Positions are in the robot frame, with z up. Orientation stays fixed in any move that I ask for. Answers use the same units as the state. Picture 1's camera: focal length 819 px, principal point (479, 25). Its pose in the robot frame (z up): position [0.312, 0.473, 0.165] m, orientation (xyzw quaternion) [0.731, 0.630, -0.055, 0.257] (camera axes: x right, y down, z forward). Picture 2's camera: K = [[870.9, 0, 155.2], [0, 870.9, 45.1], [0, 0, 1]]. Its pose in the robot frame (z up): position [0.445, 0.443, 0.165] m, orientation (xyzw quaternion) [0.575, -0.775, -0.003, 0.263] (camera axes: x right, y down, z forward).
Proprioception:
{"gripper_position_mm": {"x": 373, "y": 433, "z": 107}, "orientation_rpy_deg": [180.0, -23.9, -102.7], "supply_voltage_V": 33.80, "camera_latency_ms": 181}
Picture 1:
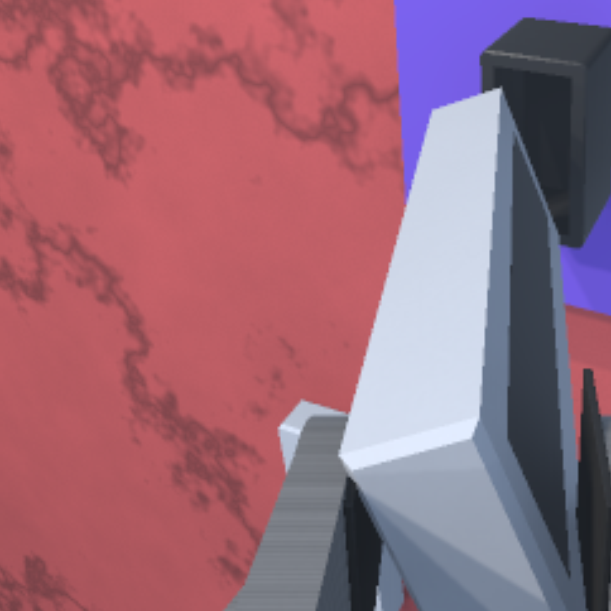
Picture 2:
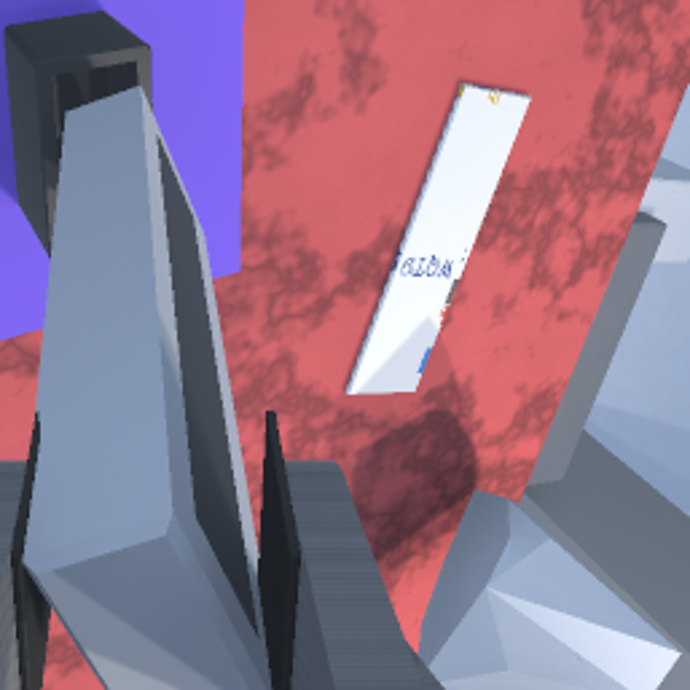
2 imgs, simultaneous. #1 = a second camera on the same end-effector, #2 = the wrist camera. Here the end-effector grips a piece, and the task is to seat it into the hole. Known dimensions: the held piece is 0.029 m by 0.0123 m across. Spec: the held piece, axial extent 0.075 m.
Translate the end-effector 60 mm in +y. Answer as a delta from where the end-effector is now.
{"x": 0, "y": 60, "z": 0}
